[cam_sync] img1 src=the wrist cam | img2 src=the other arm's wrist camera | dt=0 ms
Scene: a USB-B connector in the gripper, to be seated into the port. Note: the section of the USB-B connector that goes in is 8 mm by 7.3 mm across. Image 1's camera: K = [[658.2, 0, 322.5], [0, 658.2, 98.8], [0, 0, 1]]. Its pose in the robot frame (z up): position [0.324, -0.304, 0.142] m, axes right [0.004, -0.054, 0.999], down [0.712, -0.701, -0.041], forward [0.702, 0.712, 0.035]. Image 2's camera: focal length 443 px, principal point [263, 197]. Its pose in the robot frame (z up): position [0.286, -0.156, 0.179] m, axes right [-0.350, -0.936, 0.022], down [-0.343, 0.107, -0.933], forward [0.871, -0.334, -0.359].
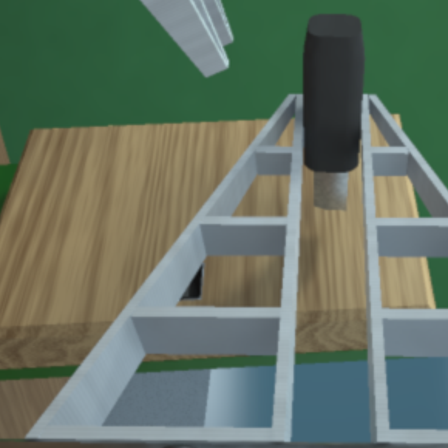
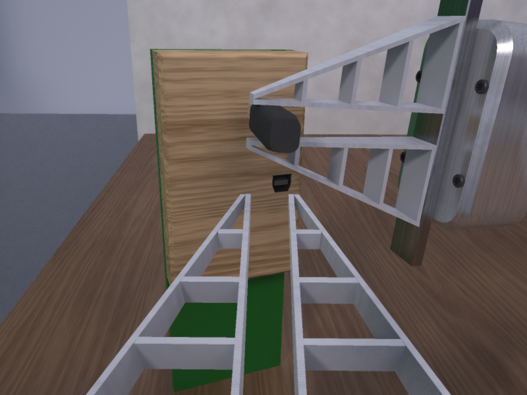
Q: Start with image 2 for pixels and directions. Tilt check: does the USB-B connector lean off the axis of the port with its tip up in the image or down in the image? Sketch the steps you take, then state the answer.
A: Tip at [257, 112]
30 mm back along its center line: [274, 126]
If it were straight, that would be at [289, 128]
The difference has a component of 2.8 px up in the image
At about 3.09 px/mm, that's 2.8 / 3.09 = 0.9 mm
Its back end leans asin(0.9 / 30) = 2° that way, so its tip points down in the image
So: Down
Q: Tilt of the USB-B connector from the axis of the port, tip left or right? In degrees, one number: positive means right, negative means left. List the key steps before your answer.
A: Tip at [257, 112]
30 mm back along its center line: [274, 126]
If it were straight, that would be at [289, 128]
The difference has a component of 14.3 px left
At about 2.9 px/mm, that's 14.3 / 2.9 = 4.9 mm
Its back end leans asin(4.9 / 30) = 9° that way, so its tip points right
So: 9
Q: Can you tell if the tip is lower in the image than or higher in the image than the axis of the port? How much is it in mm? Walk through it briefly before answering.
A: Tip at [257, 112], port at [281, 183]
Gap along the axis ≈ 8.0 mm
Pushed straight in, it lands at [250, 108]
Its miss has a component of 77.3 px up in the image
Scale that way ≈ 2.34 px/mm
Offset = 77.3 / 2.34 = 33.0 mm
So: Higher, 33.0 mm
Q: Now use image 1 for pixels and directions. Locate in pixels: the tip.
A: [330, 198]
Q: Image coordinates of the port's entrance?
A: [183, 281]
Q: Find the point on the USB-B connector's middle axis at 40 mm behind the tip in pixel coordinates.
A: [334, 45]
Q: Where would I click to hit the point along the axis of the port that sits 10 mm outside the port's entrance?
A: [176, 256]
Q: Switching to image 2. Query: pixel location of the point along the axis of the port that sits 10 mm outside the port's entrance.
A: [291, 190]
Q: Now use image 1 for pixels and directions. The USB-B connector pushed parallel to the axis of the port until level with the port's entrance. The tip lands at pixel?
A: [329, 219]
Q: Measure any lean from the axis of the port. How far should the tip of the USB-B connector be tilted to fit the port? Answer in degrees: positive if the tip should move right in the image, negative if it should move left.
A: +3°
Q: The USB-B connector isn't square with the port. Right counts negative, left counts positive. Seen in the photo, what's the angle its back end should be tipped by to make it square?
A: 3°
